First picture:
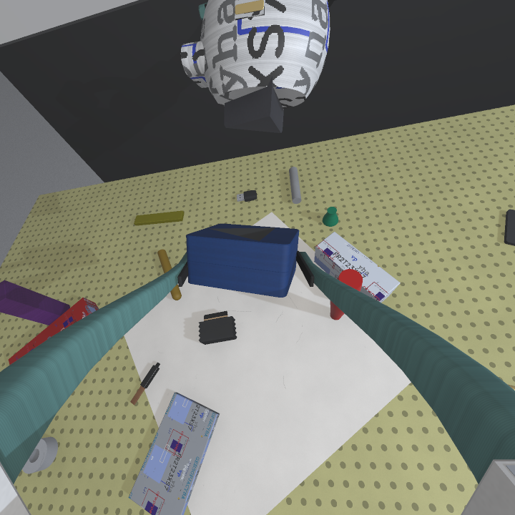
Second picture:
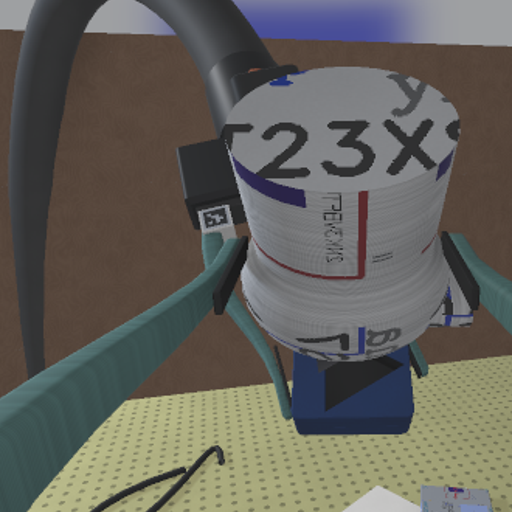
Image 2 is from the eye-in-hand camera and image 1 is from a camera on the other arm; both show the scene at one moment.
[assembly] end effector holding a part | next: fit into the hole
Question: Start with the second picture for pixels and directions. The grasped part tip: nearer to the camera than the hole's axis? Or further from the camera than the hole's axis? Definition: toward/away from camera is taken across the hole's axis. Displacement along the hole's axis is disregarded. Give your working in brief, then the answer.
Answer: The second picture: tip at [346, 328], hole at [351, 365]
The first picture: tip at [258, 126], hole at [247, 231]
Let g be the gap along the axis, d the offset away from the second picture's camera, and s the offset to the right in the second picture
s ≈ -1.7 mm
In the second picture it looks 11.9 mm out along the axis: 0.38 g + 0.93 d + 0.01 s = 11.9
In the first picture it looks 51.0 mm out along the axis: 0.98 g - 0.17 d + 0.05 s = 51.0
Solving: g = 50.8 mm, d = -7.9 mm
=> nearer
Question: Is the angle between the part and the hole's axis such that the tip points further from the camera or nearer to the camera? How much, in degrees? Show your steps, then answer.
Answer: If it were straight, the part would be seen about 26° from end-on
It's seen about 25° from end-on
Its back end leans 26 - 25 = 1° nearer to the camera, so its tip points further from the camera
=> further, 1 degree
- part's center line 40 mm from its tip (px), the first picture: [263, 26]
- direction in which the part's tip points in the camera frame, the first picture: [-0.03, 0.97, 0.26]
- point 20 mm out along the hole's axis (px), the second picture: [351, 345]
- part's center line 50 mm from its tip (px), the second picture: [344, 245]
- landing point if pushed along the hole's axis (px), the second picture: [347, 383]
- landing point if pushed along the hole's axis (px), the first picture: [254, 229]
